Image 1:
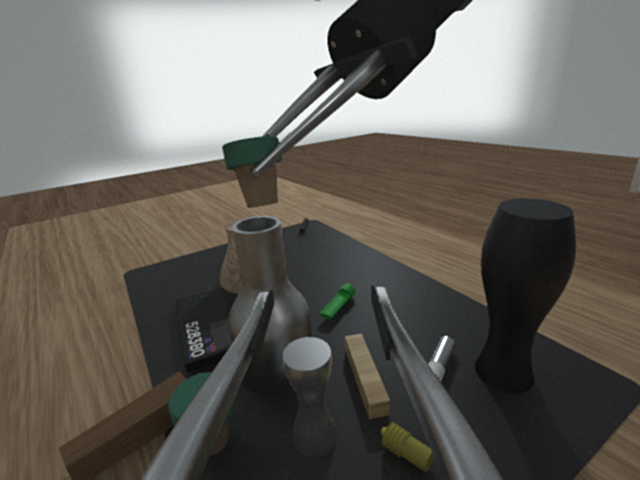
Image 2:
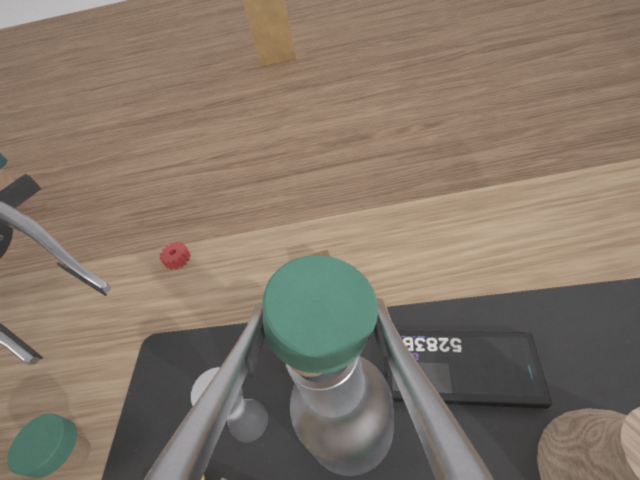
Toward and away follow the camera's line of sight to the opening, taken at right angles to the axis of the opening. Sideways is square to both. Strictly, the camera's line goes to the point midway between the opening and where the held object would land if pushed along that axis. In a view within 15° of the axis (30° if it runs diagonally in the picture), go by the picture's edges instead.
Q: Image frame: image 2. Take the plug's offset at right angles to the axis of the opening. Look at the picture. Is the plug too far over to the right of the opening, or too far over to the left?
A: left
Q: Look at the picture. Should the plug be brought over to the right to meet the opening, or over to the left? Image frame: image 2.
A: right
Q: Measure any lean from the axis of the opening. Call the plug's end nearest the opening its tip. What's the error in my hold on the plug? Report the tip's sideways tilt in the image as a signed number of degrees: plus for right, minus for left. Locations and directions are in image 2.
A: -14°
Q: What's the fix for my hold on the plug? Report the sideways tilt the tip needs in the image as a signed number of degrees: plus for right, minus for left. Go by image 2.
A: 14°
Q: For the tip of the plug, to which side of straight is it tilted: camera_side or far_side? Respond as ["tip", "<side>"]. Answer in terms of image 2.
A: ["tip", "far_side"]
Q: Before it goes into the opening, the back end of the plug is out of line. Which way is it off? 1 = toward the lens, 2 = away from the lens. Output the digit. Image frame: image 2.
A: 1
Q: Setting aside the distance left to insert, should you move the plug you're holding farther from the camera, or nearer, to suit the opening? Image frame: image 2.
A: Farther
